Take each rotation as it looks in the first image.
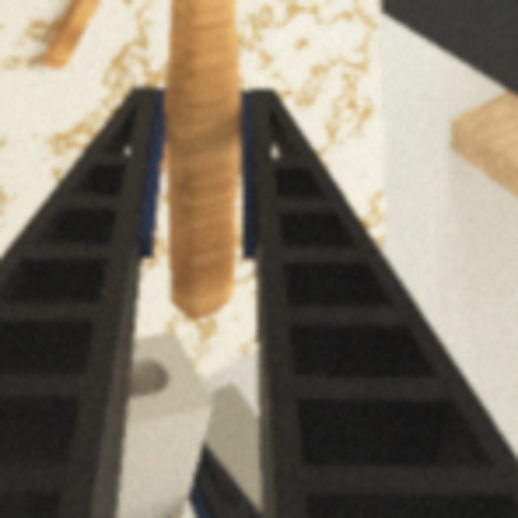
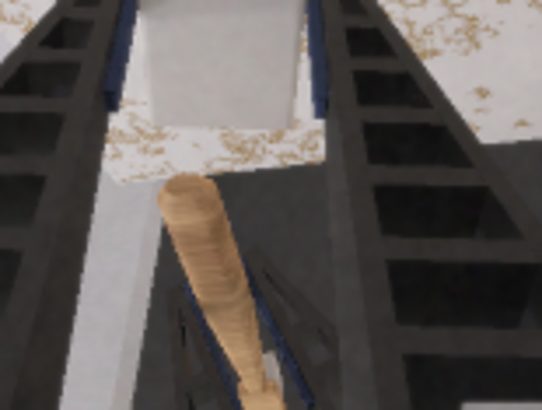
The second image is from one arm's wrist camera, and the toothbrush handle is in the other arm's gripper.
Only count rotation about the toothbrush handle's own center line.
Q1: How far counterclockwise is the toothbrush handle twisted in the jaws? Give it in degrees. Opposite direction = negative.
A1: +24
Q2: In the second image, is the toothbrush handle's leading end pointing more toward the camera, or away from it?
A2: toward
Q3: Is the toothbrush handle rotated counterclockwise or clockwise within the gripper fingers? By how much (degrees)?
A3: counterclockwise, 24°
